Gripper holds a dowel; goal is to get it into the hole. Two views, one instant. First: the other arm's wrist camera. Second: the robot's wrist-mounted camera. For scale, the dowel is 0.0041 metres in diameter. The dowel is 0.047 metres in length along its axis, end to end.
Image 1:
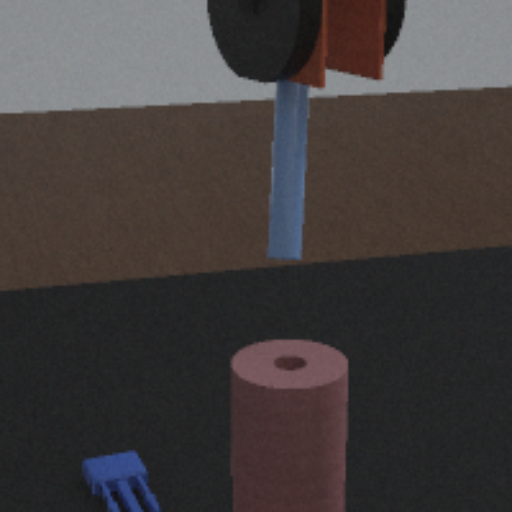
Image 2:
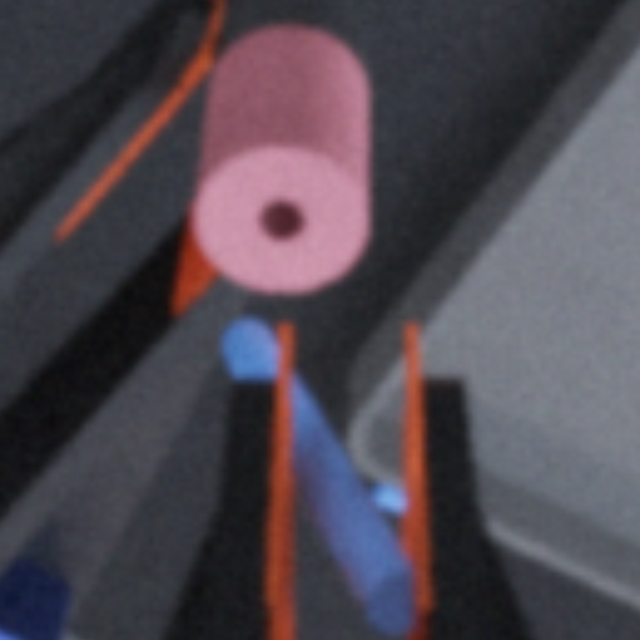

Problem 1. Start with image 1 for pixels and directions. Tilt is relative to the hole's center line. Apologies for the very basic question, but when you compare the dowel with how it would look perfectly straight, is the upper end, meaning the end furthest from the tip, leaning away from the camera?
Yes

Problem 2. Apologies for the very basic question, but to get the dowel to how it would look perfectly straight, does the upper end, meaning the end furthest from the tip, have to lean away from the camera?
No

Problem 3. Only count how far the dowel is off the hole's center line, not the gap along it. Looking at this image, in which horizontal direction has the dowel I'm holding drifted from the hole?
To the left.

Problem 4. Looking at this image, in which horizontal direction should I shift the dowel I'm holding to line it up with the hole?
To the right.

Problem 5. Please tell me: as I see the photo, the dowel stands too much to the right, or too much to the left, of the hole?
Too much to the left

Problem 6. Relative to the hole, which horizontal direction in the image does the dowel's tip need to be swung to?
Right

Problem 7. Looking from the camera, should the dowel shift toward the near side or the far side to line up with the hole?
Far side
